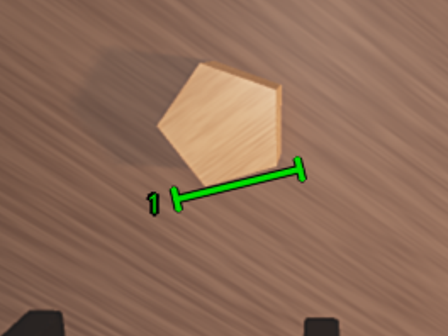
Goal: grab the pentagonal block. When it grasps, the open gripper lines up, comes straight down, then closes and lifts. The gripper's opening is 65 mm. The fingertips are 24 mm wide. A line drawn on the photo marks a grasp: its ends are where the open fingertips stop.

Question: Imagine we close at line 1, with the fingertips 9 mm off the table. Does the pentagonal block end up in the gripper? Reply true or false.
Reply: true
